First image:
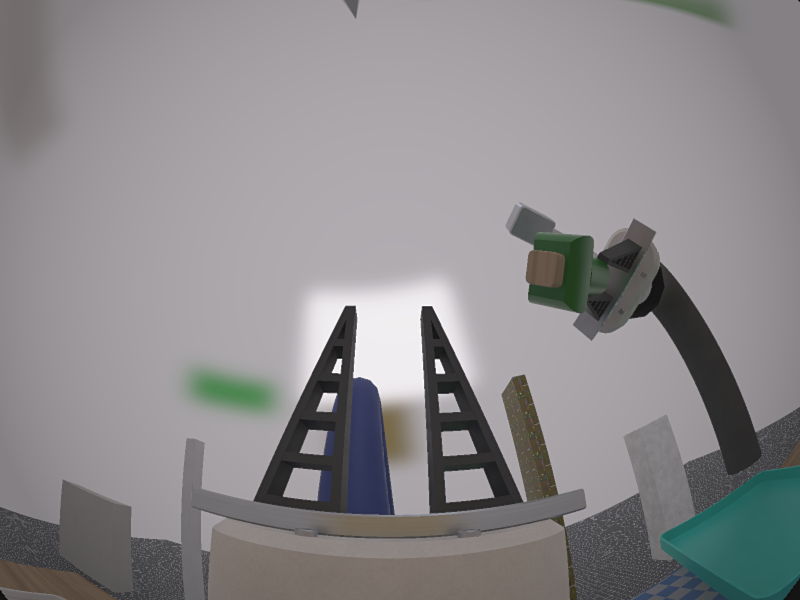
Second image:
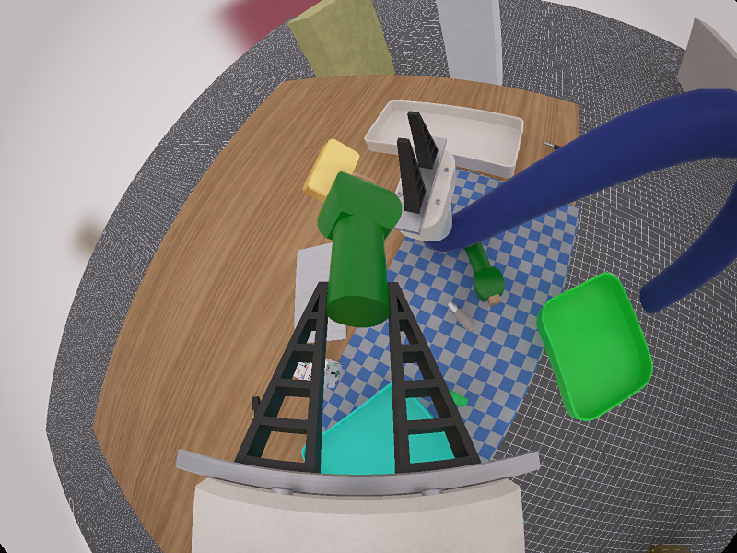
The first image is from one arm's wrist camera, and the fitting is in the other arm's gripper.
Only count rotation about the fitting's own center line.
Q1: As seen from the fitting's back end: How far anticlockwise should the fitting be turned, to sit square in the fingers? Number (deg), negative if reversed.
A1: 25
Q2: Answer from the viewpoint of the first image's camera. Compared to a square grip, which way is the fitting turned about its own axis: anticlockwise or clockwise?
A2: anticlockwise
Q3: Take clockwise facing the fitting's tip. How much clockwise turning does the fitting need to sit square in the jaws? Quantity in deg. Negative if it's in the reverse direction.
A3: 25
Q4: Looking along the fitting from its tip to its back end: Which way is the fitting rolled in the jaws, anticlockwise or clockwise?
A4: anticlockwise
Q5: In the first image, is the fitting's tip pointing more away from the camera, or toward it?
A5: toward
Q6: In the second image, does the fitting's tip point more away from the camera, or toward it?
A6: away
